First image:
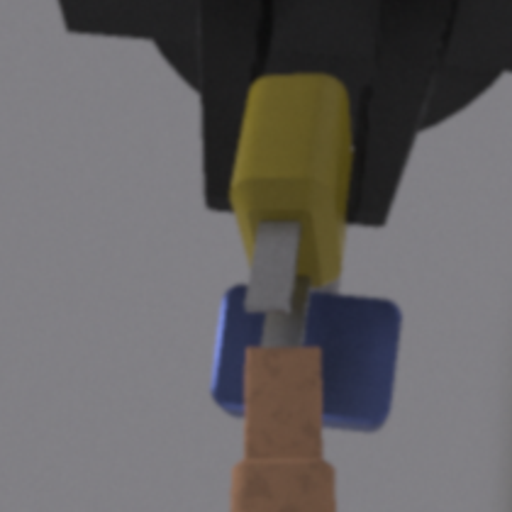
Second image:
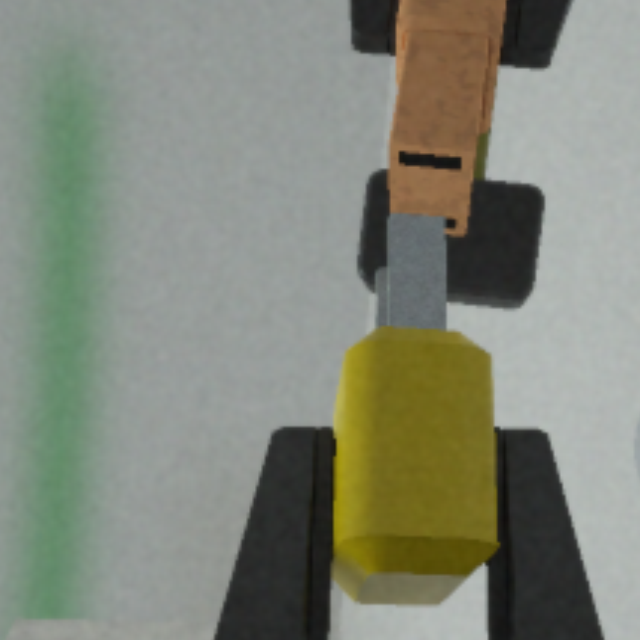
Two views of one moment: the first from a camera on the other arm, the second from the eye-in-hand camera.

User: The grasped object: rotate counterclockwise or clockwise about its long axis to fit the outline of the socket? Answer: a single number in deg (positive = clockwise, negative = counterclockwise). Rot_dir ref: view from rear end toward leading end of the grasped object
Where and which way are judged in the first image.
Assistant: -8

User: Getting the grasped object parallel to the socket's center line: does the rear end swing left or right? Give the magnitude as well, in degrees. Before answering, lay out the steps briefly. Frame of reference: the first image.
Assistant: Leading end at [273, 336]
30 mm back along its center line: [297, 180]
If it were straight, that would be at [274, 180]
The difference has a component of 23.1 px right
At about 6.11 px/mm, that's 23.1 / 6.11 = 3.8 mm
Its rear end leans asin(3.8 / 30) = 7° that way, so its leading end points left
Final answer: 7° left
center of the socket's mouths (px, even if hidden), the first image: [283, 381]
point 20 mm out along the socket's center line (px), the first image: [283, 268]
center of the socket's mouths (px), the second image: [429, 192]
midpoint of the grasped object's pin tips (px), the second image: [409, 244]
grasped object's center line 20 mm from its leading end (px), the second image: [408, 398]
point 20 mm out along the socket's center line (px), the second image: [408, 336]
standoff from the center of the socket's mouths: 8.3 mm
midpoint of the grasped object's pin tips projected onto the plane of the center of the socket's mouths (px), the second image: [417, 186]
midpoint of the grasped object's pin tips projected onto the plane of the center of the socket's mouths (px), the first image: [273, 384]
